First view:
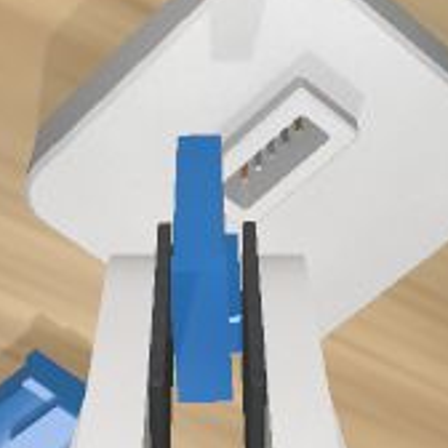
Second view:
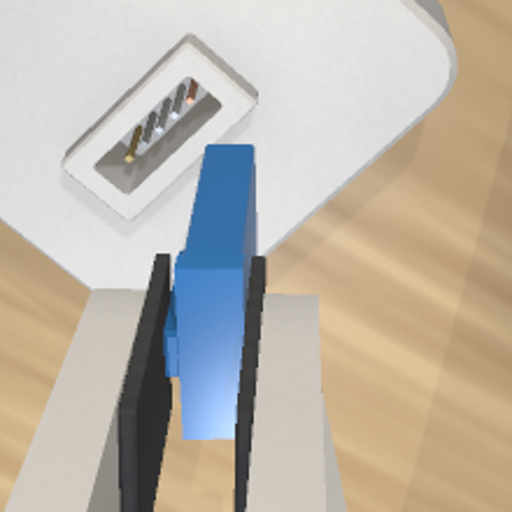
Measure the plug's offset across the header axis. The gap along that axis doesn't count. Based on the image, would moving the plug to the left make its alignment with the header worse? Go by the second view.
No

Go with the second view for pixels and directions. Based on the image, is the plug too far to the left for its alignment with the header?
No

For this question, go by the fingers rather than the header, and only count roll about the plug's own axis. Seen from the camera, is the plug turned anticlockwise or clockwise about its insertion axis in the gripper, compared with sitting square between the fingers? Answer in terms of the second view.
Anticlockwise

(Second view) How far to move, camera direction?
1.7 mm toward the camera.

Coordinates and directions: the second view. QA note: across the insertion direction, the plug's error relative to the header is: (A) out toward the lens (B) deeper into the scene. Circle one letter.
B

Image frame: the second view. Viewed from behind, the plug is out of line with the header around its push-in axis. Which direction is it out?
Counterclockwise

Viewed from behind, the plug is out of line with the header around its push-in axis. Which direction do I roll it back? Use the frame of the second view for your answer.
Clockwise

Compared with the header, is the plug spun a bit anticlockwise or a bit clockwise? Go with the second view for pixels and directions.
anticlockwise
